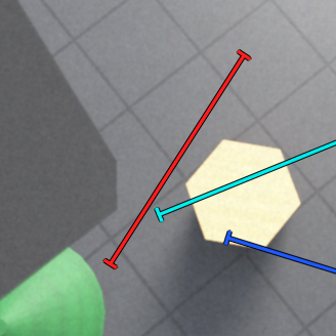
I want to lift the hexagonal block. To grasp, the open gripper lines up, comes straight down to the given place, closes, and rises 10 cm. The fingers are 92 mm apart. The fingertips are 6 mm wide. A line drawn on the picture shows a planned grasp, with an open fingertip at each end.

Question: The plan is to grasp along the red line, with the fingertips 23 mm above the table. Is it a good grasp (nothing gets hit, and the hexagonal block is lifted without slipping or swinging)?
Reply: No.
